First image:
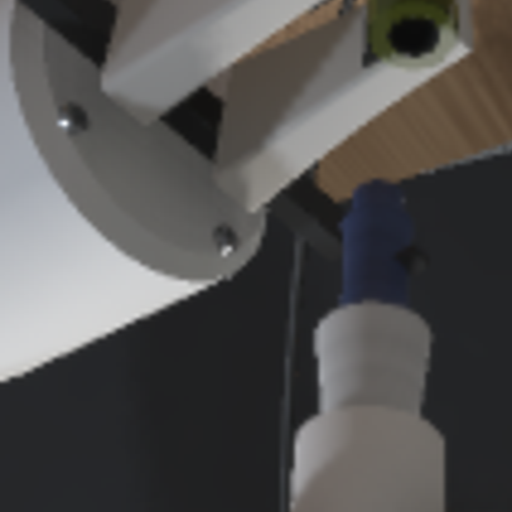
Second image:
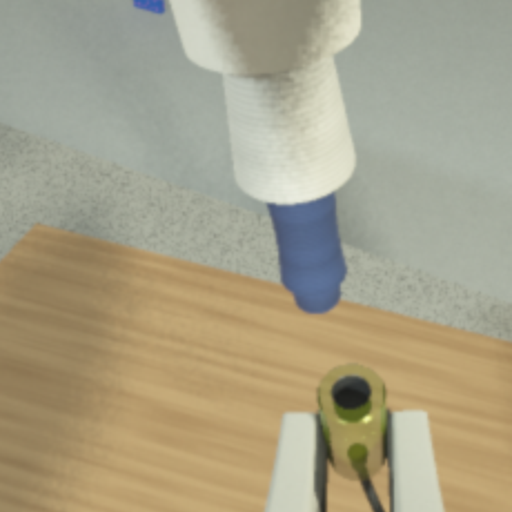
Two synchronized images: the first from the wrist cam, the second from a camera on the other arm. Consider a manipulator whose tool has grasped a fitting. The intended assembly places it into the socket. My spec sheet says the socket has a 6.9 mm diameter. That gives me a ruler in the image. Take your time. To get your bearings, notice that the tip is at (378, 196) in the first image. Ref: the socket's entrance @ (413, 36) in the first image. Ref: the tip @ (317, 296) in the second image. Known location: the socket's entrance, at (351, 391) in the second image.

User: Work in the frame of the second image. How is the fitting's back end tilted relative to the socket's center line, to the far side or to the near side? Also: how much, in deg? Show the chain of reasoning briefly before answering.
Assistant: If it were straight, the fitting would be seen about 42° from end-on
It's seen about 41° from end-on
Its back end leans 42 - 41 = 1° to the near side, so its tip points to the far side
Answer: Near side, 1 deg

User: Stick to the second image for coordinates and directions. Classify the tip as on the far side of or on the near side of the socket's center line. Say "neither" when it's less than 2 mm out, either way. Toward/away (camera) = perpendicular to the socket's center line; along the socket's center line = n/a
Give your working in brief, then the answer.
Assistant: The second image: tip at (317, 296), socket at (351, 391)
The first image: tip at (378, 196), socket at (413, 36)
Let g be the gap along the axis, d the offset away from the second image's camera, and s the offset to the right in the second image
s ≈ -3.1 mm
In the second image it looks 12.8 mm out along the axis: 0.53 g + 0.85 d + 0.03 s = 12.8
In the first image it looks 18.8 mm out along the axis: 0.63 g - 0.52 d + 0.57 s = 18.8
Solving: g = 29.8 mm, d = -3.4 mm
Answer: Near side

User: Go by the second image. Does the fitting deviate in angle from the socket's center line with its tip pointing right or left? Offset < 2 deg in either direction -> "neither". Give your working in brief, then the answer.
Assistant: Tip at (317, 296)
30 mm back along its center line: (281, 84)
If it were straight, that would be at (284, 81)
The difference has a component of 3.4 px left
At about 10.87 px/mm, that's 3.4 / 10.87 = 0.3 mm
Its back end leans asin(0.3 / 30) = 1° that way, so its tip points right
Answer: neither
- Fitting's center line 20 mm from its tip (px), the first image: (373, 329)
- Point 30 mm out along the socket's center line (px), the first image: (416, 197)
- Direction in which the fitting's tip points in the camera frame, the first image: [0.05, -0.77, 0.64]
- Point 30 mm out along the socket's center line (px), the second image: (338, 274)
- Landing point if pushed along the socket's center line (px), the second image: (335, 410)
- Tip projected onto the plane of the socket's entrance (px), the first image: (380, 37)
